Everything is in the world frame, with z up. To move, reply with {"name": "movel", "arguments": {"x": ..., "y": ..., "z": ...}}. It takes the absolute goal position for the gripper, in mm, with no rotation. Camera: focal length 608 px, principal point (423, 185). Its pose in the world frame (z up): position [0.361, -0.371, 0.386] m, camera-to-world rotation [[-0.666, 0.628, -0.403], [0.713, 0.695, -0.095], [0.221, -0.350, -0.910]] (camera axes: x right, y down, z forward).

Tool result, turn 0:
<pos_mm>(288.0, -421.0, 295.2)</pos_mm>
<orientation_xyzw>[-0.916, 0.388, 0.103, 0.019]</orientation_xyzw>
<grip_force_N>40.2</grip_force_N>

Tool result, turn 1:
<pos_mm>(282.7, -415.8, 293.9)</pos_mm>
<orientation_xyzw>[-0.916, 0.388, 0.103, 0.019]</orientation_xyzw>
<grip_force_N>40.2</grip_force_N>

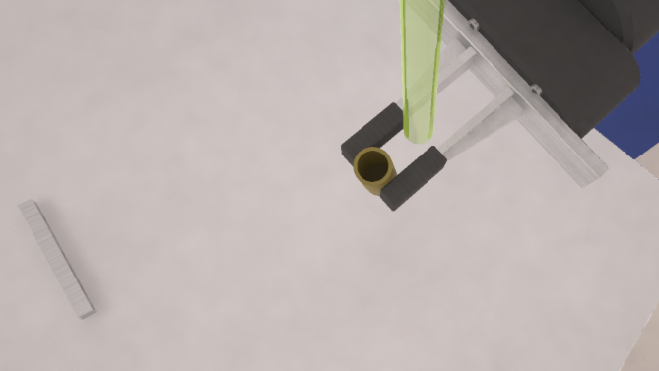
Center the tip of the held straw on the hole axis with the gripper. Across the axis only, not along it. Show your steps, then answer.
Now at (282.7, -415.8, 293.9)
Move by (17.7, -3.9, -6.3)
x: 282.7 + 17.7 = 300.4
y: -415.8 - 3.9 = -419.7
z: 293.9 - 6.3 = 287.6
Answer: {"name": "movel", "arguments": {"x": 300.4, "y": -419.7, "z": 287.6}}
